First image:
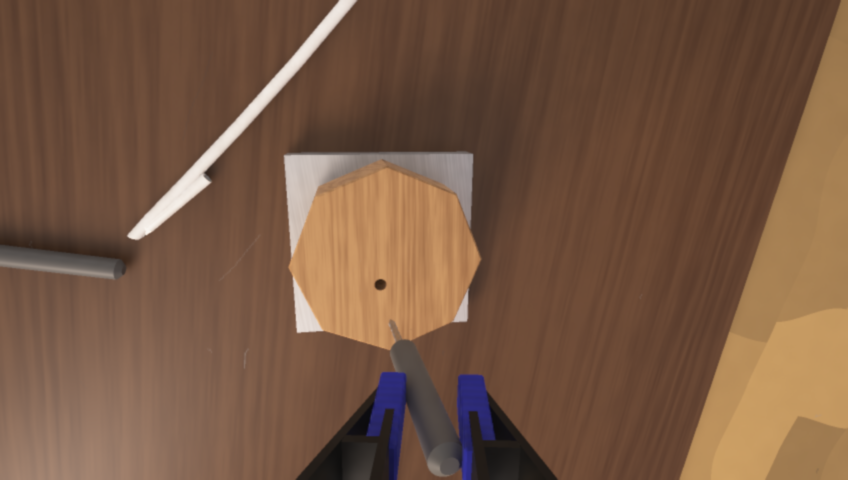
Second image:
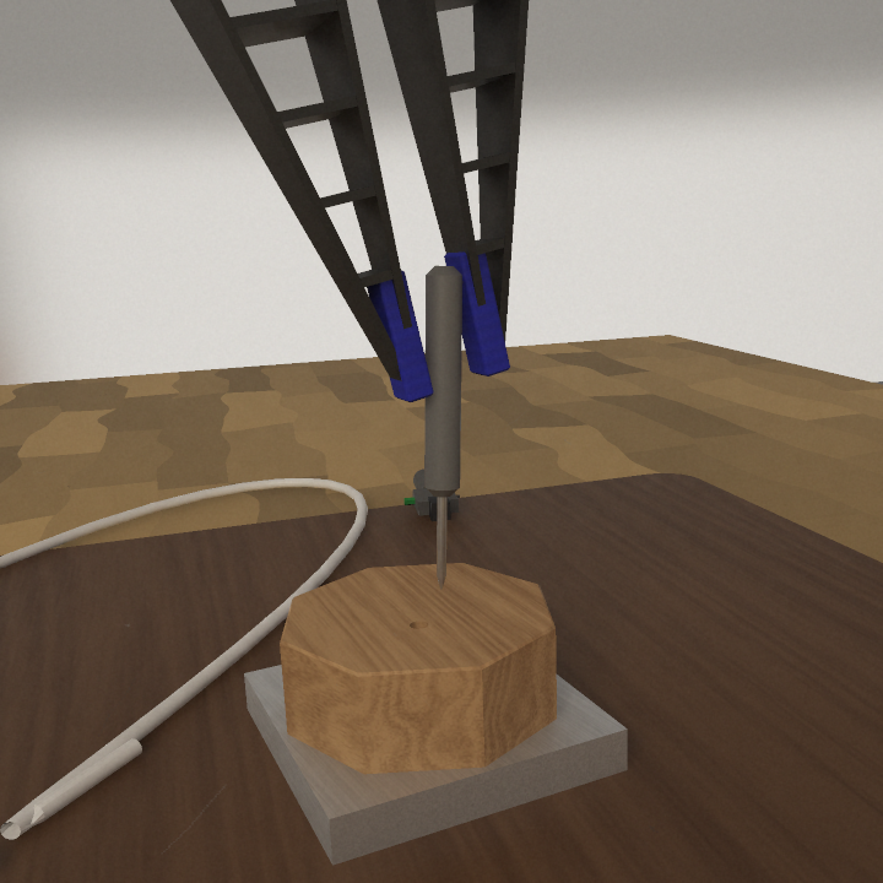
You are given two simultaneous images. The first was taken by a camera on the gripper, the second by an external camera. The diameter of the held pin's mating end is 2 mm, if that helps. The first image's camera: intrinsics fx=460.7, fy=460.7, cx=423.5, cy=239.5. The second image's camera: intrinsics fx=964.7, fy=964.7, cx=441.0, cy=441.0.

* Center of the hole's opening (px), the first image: (380, 284)
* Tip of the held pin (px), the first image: (390, 319)
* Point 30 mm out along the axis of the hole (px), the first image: (388, 326)
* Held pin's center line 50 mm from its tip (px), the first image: (430, 418)
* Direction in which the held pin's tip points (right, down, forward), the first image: [-0.23, -0.23, 0.94]
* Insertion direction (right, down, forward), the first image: [-0.16, -0.27, 0.95]
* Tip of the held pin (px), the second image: (441, 589)
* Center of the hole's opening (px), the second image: (419, 624)
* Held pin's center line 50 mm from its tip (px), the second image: (443, 338)
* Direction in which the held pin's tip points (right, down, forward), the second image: [-0.01, 0.98, 0.18]
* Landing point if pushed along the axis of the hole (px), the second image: (443, 636)
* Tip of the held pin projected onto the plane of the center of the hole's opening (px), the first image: (387, 306)
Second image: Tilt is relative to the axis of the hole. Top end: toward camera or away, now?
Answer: away
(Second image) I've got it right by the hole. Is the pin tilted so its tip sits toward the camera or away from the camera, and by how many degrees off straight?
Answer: Tip toward the camera, 3°
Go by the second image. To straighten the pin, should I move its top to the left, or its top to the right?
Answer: Top to the left
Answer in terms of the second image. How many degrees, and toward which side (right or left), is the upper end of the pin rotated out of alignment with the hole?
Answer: 3° to the right
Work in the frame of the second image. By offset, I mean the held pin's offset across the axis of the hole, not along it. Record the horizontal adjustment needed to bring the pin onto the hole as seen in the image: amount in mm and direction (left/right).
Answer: 4.9 mm left
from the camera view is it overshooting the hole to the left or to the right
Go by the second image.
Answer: to the right
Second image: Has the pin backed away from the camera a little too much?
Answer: No
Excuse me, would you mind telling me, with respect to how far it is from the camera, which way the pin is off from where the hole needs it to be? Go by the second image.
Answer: Too near the camera
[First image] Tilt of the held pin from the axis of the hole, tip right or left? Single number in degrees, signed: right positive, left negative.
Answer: -4
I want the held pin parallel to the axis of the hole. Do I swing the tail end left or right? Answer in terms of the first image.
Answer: Left
